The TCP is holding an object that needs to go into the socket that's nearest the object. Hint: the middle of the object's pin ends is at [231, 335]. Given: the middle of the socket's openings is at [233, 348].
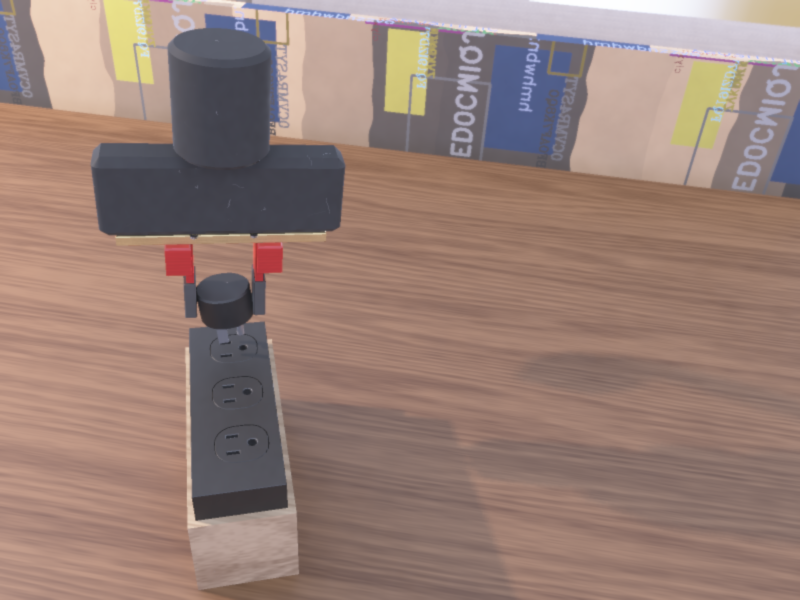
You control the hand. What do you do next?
Tilt the object's upper end 4° to the right, pivoting on its bottom. Shift the object 0.5 mm to the right and 3.5 mm toward the viewer. Then slide it straight in.
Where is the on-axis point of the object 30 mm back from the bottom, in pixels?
[224, 298]
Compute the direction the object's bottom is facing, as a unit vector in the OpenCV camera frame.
[0.02, 0.79, 0.62]
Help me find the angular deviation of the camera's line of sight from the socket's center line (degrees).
50°
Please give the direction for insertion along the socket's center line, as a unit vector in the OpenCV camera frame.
[-0.05, 0.80, 0.60]
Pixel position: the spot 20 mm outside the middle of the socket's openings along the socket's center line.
[231, 324]
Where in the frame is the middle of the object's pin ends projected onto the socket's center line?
[232, 338]
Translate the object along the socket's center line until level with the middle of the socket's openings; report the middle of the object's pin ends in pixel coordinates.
[232, 344]
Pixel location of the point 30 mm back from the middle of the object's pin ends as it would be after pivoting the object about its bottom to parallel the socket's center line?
[228, 298]
